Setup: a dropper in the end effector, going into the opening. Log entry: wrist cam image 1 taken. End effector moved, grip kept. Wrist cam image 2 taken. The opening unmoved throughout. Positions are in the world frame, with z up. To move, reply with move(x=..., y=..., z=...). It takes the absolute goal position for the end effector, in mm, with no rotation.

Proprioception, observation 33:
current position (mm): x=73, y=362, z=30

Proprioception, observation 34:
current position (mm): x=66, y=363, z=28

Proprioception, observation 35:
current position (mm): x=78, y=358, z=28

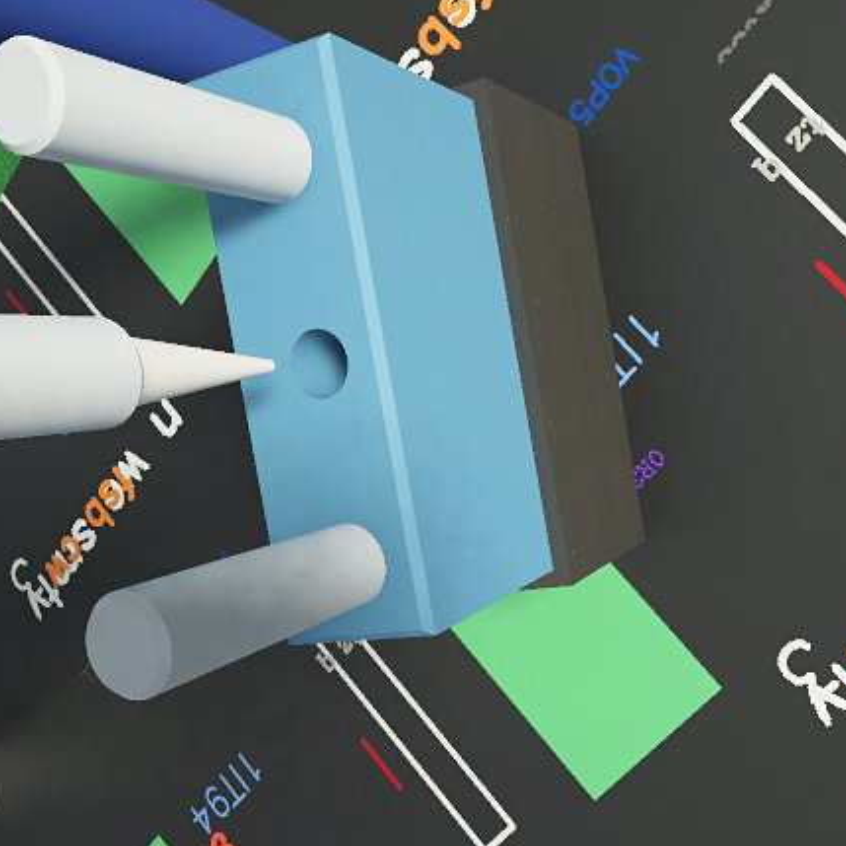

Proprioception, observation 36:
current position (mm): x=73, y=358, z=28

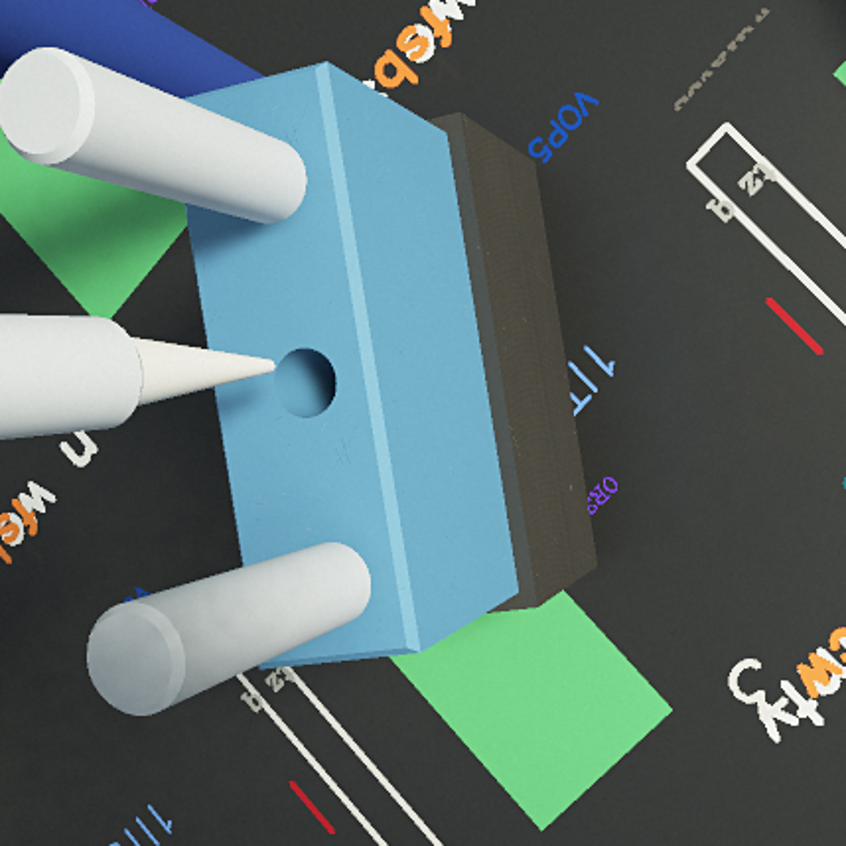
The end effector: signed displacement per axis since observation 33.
x=0, y=-4, z=-2
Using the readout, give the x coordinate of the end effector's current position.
73 mm
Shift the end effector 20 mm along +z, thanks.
move(x=73, y=358, z=48)
